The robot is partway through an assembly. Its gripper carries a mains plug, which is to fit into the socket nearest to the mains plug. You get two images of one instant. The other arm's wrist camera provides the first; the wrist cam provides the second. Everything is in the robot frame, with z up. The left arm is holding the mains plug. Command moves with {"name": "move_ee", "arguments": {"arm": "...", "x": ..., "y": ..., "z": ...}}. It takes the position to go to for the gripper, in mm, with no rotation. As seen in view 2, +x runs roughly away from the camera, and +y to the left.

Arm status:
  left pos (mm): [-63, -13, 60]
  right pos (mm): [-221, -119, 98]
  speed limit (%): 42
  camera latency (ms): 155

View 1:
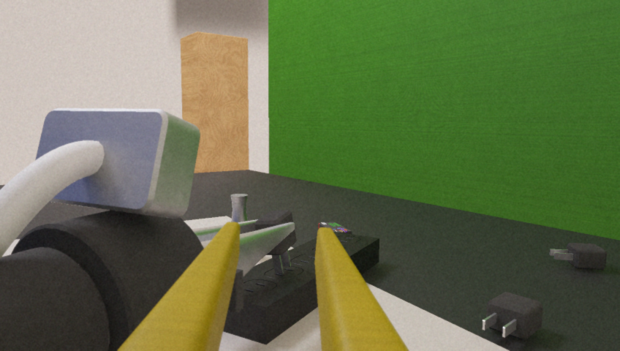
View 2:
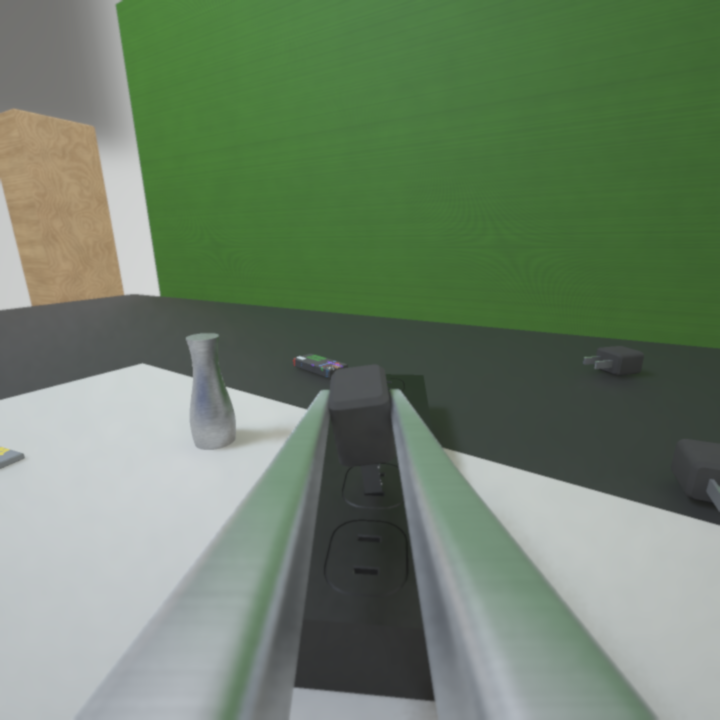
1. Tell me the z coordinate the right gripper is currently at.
98 mm

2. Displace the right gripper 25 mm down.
{"name": "move_ee", "arguments": {"arm": "right", "x": -221, "y": -119, "z": 73}}
